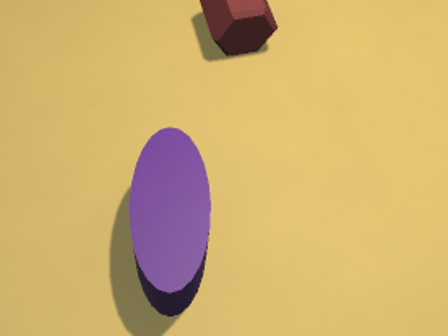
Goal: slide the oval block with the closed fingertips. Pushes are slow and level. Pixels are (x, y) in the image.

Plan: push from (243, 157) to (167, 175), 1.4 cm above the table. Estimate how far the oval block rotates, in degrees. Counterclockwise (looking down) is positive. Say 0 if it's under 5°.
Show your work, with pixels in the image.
In the image, it goes mostly left.
The center of mass is at (170, 220). Projected to the push's height, it's at (170, 225).
The push's line passes above the center of mass.
Pushing left, above the center of mass, turns it counterclockwise.
Answer: 25
